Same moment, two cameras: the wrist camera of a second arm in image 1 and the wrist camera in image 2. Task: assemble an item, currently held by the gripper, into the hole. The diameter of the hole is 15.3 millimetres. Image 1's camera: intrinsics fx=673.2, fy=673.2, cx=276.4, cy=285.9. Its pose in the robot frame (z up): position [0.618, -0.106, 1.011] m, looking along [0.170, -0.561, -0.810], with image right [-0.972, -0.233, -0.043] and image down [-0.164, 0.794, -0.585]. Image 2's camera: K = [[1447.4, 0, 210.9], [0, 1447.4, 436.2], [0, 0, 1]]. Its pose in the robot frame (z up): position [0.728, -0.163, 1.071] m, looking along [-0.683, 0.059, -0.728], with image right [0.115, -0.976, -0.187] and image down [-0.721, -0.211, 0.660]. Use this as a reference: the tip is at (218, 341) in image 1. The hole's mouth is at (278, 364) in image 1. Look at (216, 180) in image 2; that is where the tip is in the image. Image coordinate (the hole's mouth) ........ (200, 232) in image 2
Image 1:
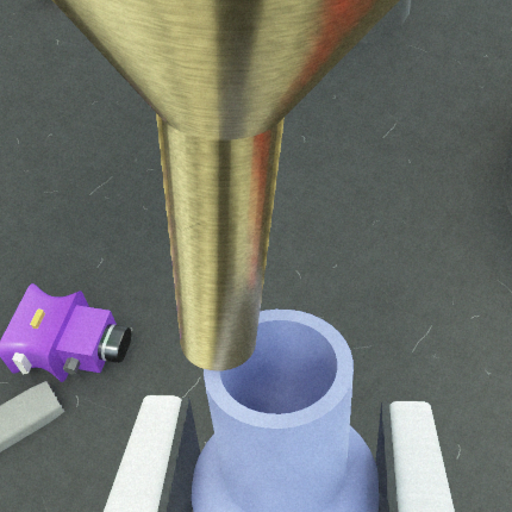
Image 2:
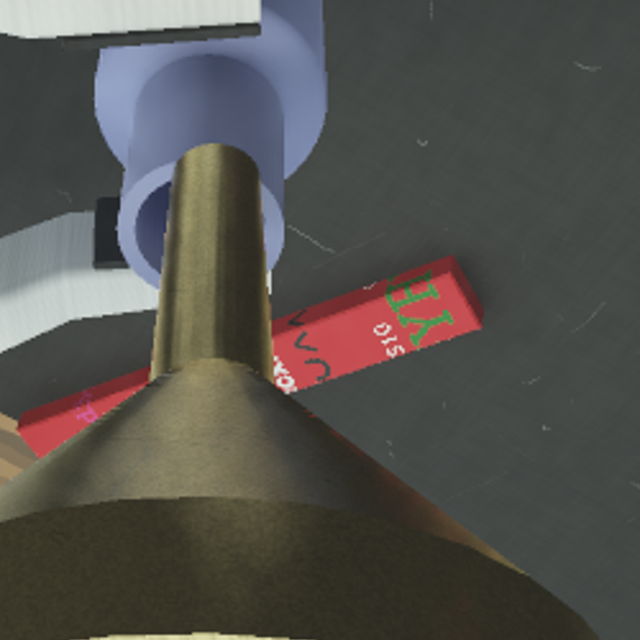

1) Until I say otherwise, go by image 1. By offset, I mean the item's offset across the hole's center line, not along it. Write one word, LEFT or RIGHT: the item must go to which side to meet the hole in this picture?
RIGHT
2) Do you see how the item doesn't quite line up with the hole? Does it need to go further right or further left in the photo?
It needs to go further right.
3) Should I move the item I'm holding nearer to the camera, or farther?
I should move it nearer.
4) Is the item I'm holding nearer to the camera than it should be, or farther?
It's farther than it should be.
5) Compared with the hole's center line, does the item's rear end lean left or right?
right
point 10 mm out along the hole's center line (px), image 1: (275, 311)
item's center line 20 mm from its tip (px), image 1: (219, 222)
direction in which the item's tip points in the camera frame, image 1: [-0.07, 0.71, 0.70]
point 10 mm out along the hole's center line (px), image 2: (196, 283)
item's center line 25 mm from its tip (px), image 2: (213, 335)
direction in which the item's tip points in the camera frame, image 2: [0.01, -0.74, 0.68]
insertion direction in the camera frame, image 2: [0.04, -0.66, 0.75]
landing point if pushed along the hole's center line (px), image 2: (216, 172)
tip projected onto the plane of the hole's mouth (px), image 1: (219, 349)
